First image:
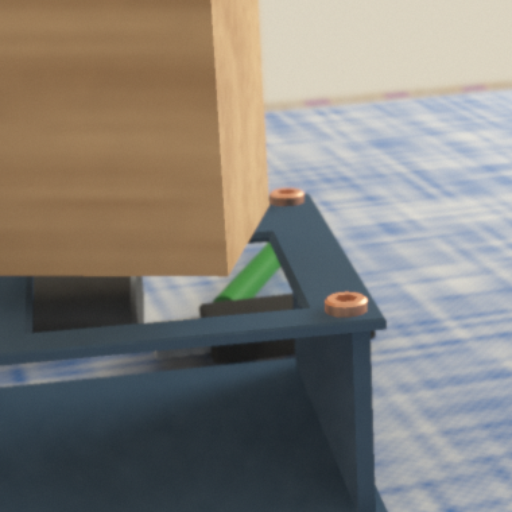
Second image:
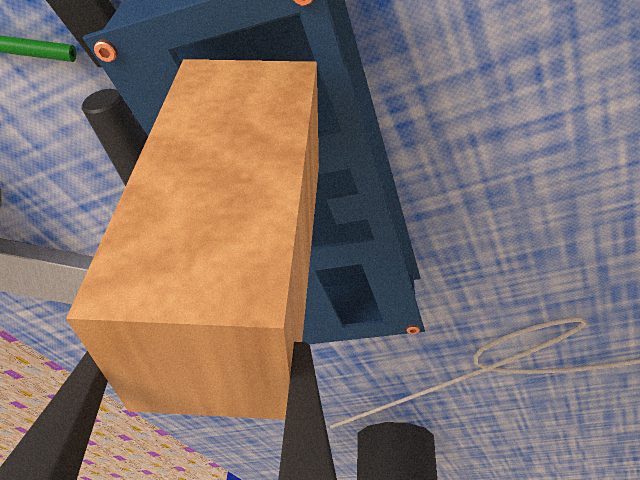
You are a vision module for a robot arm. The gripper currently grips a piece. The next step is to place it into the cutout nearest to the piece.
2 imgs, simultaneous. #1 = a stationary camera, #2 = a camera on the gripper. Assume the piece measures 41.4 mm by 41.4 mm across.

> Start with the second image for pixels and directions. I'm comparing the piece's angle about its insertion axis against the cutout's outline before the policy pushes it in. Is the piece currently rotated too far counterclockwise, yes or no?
No.
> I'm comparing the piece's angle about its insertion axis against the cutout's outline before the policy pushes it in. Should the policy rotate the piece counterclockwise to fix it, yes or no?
Yes.
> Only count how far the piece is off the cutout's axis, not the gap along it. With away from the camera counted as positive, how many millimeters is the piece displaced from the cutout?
4.8 mm
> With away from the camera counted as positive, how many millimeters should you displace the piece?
-4.8 mm
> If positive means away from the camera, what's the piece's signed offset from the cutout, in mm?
+4.8 mm
